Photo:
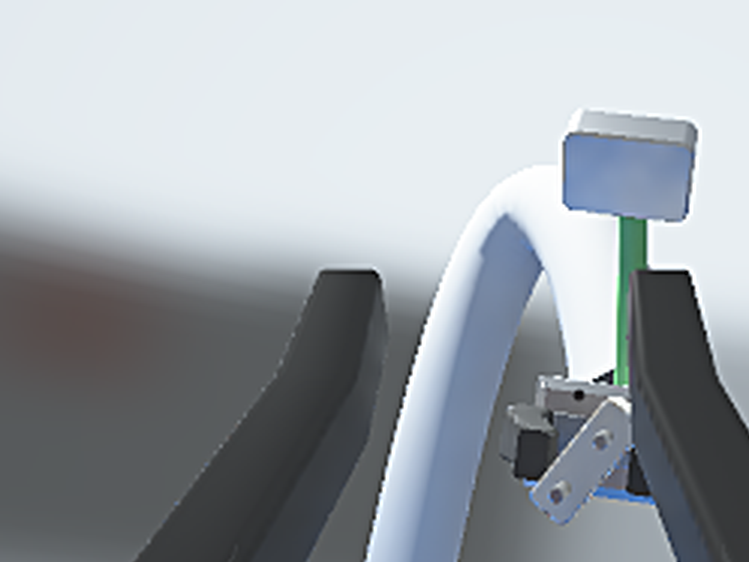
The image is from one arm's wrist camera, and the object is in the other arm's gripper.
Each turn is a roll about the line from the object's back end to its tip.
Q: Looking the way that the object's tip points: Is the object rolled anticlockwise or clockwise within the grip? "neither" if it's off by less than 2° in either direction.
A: Anticlockwise
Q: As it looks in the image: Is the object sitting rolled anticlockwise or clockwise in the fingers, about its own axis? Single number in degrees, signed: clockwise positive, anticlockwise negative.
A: 32
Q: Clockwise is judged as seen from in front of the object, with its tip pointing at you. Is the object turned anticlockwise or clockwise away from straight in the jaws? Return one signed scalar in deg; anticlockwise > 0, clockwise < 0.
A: -32
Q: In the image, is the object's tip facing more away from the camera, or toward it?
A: Toward
